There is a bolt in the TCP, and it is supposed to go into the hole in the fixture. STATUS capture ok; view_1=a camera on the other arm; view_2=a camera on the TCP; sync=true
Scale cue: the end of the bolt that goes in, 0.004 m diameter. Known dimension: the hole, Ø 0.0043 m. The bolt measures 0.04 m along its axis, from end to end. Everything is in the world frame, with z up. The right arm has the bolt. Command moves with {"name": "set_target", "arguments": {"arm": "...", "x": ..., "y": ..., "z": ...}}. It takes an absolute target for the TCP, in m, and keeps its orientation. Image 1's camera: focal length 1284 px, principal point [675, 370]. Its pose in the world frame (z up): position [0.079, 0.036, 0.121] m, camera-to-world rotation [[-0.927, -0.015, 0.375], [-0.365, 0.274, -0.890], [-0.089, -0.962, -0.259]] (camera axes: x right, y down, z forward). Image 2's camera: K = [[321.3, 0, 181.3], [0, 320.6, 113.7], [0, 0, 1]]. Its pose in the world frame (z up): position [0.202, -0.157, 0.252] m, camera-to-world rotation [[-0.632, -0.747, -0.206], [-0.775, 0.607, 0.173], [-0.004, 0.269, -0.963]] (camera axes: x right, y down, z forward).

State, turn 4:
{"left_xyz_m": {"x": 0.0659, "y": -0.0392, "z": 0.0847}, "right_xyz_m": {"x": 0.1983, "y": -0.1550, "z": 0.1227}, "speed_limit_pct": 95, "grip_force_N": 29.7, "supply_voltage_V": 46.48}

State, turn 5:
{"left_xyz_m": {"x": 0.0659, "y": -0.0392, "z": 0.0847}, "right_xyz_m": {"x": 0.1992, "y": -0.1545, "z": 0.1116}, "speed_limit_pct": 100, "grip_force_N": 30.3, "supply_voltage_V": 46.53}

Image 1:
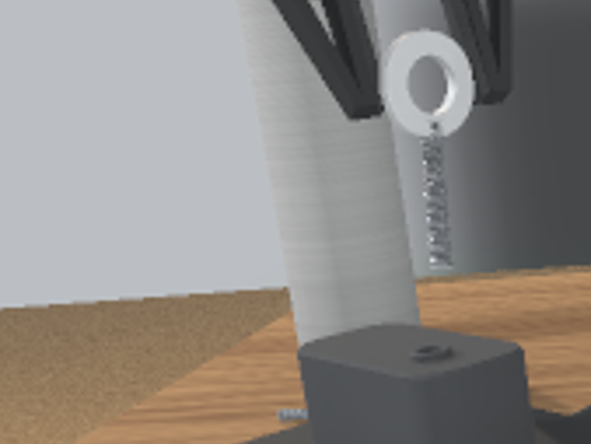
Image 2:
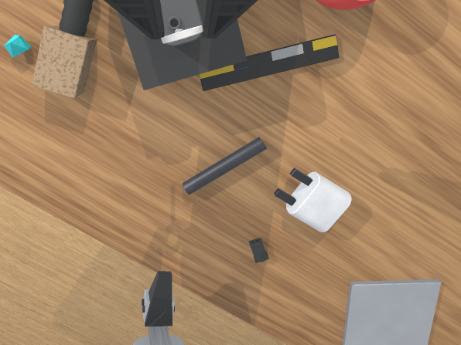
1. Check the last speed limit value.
100%
